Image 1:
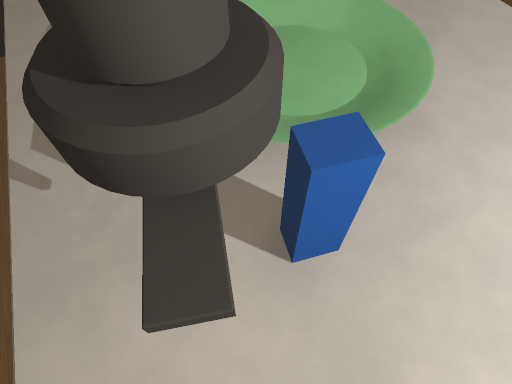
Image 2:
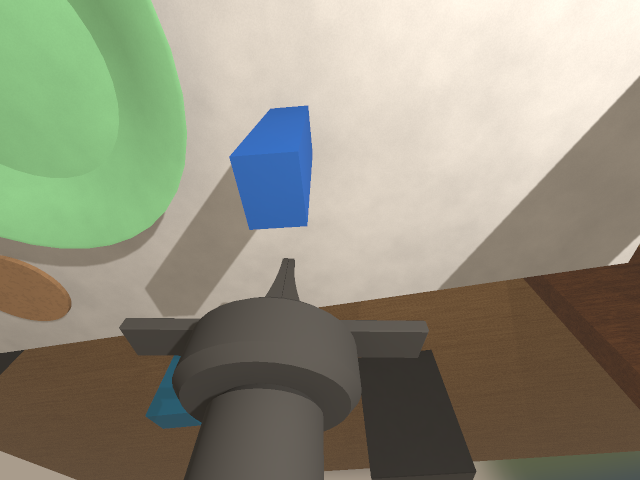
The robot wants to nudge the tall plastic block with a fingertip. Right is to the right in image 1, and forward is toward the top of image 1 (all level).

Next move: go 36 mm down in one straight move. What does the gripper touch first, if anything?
Nothing
